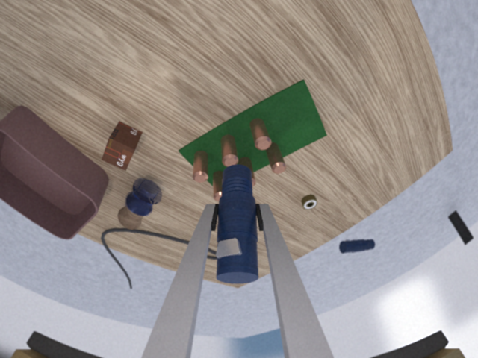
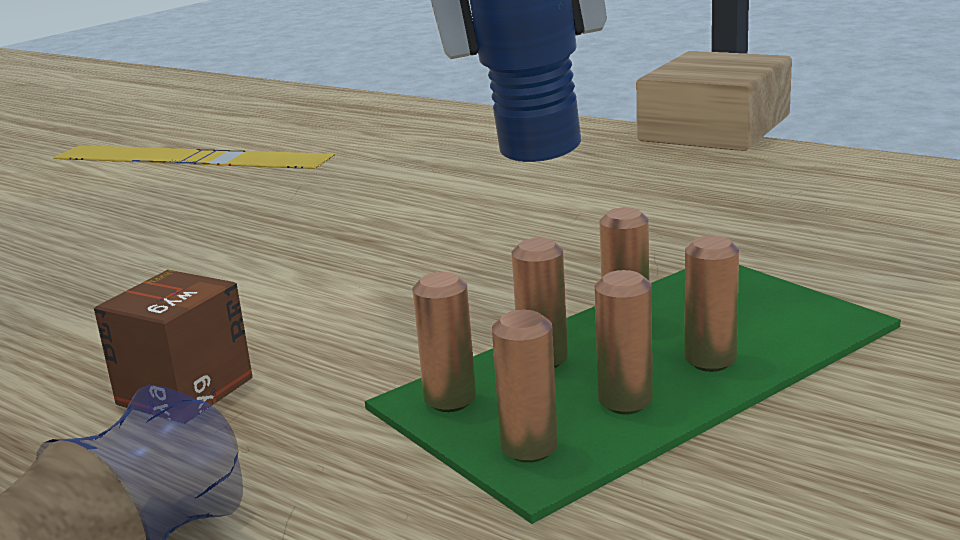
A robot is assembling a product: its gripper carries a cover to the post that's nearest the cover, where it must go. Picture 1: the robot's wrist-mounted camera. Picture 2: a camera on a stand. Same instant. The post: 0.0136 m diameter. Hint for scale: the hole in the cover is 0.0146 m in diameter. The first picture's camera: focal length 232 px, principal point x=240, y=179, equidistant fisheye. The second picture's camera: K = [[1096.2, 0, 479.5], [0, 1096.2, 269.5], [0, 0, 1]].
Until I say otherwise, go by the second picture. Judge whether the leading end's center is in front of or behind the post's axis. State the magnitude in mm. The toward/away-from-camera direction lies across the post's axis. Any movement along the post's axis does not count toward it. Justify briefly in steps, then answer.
The second picture: leading end at x=540, y=144, post at x=536, y=244
The first picture: leading end at x=237, y=174, post at x=230, y=162
Let g be the gap along the axis, d the offset away from the second picture's camera, and s the offset to the right in the second picture
s ≈ 2.3 mm
In the second picture it looks 25.7 mm out along the axis: 0.93 g + 0.37 d = 25.7
In the first picture it looks 9.2 mm out along the axis: 0.63 g - 0.76 d + 0.16 s = 9.2
Solving: g = 24.3 mm, d = 8.5 mm
Answer: 8.5 mm behind

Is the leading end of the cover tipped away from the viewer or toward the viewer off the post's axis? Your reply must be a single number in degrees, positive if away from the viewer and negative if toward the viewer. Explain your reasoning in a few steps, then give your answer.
If it were straight, the cover would be seen about 74° from end-on
It's seen about 67° from end-on
Its back end leans 74 - 67 = 7° toward the viewer, so its leading end points away from the viewer
Answer: +7

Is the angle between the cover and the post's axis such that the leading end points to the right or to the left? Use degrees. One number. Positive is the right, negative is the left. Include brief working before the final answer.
Leading end at x=540, y=144
30 mm back along its center line: x=525, y=32
If it were straight, that would be at x=534, y=28
The difference has a component of 9.7 px to the left
At about 4.06 px/mm, that's 9.7 / 4.06 = 2.4 mm
Its back end leans asin(2.4 / 30) = 5° that way, so its leading end points to the right
Answer: +5
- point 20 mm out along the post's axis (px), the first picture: x=232, y=178
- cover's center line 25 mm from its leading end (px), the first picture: x=237, y=202
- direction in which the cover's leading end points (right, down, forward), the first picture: [-0.01, -0.75, 0.66]
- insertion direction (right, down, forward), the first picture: [-0.11, -0.68, 0.73]
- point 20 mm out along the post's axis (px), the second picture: x=532, y=171
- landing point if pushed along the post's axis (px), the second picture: x=544, y=232
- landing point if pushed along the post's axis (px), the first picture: x=234, y=154

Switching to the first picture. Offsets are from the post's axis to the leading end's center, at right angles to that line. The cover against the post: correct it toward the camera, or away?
away

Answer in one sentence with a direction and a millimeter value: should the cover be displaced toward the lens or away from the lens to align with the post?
It should be displaced 7.7 mm away from the lens.
